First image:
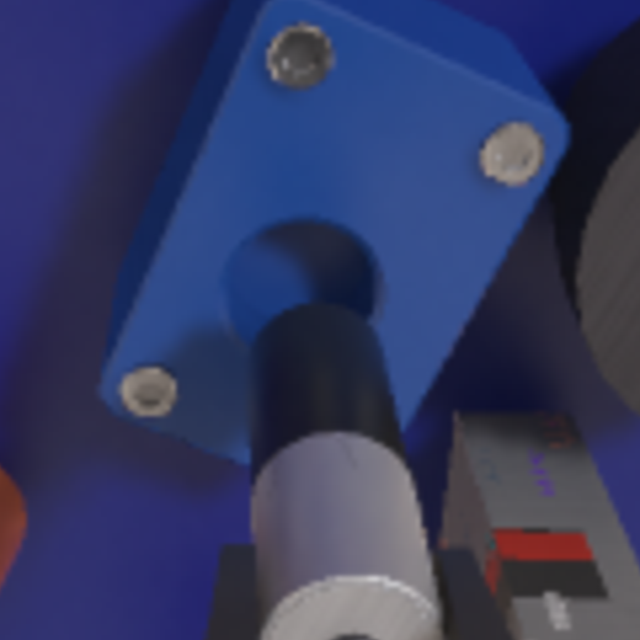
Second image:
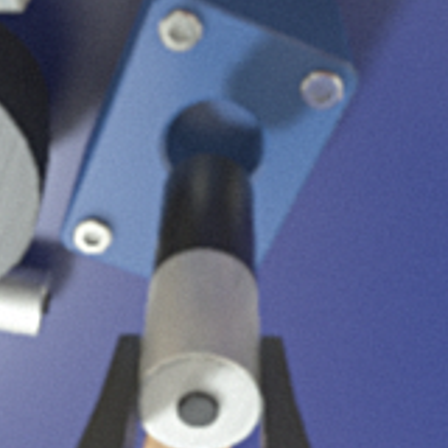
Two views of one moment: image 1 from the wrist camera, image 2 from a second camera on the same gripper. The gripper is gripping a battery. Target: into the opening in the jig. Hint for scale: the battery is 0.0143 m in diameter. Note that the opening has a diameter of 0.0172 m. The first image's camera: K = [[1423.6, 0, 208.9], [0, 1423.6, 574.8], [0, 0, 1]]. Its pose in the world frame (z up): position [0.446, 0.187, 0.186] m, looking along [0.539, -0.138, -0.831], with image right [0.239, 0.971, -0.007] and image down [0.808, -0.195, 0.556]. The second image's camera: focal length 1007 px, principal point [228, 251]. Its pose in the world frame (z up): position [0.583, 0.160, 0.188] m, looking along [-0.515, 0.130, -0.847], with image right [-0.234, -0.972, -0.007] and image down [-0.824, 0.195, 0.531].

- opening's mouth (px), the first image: [301, 298]
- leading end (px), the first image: [315, 365]
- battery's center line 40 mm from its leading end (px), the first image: [342, 582]
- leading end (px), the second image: [208, 193]
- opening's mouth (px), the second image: [214, 148]
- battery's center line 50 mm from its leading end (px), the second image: [198, 406]
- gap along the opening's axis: 16.6 mm
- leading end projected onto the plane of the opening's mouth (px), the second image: [210, 146]
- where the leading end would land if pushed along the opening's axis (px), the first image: [307, 301]
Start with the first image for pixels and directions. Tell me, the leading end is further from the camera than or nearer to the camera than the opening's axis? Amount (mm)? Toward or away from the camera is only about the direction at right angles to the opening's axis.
further, 0.5 mm
